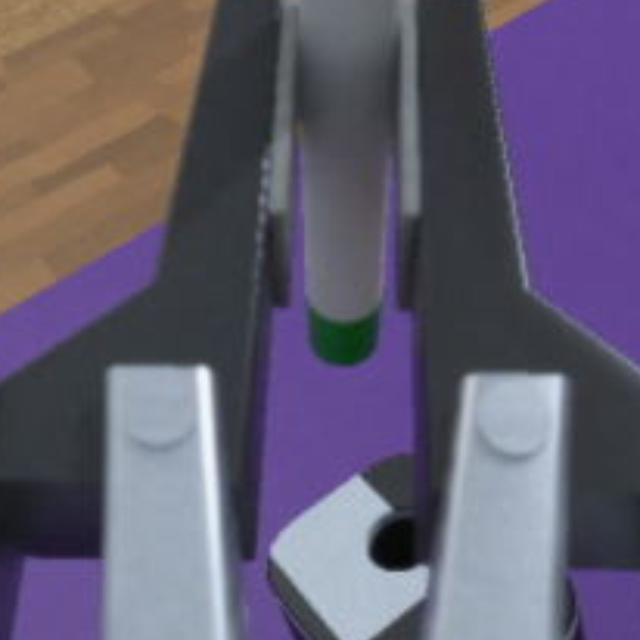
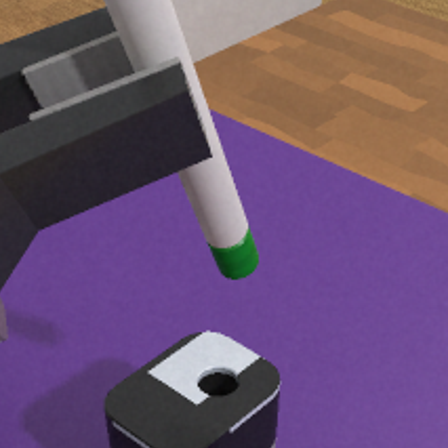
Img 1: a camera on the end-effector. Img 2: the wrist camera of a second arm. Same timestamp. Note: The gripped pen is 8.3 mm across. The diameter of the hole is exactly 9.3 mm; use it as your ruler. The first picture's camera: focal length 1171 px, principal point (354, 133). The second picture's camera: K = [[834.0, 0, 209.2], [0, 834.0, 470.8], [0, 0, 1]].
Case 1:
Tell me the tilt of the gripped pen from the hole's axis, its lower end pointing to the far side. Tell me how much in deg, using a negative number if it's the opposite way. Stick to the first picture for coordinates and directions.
21
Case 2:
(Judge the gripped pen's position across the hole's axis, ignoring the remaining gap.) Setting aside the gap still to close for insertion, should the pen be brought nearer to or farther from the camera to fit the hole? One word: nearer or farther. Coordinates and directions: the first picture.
nearer
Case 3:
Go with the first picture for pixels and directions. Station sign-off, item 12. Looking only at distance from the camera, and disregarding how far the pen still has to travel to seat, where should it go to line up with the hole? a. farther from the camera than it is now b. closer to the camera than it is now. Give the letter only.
b
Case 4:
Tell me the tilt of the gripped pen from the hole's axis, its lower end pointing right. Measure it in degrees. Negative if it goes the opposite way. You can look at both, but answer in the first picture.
-9
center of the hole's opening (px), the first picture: (401, 538)
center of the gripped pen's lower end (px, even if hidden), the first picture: (343, 339)
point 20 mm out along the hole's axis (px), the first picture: (364, 430)
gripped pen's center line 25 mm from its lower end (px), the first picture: (345, 213)
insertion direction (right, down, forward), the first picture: [0.24, 0.82, 0.53]
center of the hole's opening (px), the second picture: (217, 380)
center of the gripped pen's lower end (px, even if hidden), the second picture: (239, 264)
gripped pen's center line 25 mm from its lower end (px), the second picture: (206, 178)
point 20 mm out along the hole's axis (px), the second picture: (217, 309)
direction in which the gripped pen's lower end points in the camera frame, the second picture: [0.26, 0.37, 0.89]
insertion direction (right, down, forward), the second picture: [0.01, 0.65, 0.76]
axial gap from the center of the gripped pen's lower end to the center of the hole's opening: 30.4 mm
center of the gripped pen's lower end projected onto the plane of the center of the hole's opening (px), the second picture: (237, 377)
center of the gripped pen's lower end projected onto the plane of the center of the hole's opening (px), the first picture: (399, 509)
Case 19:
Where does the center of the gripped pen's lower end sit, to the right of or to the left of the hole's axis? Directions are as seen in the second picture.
right
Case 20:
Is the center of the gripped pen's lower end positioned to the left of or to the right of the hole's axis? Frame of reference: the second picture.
right
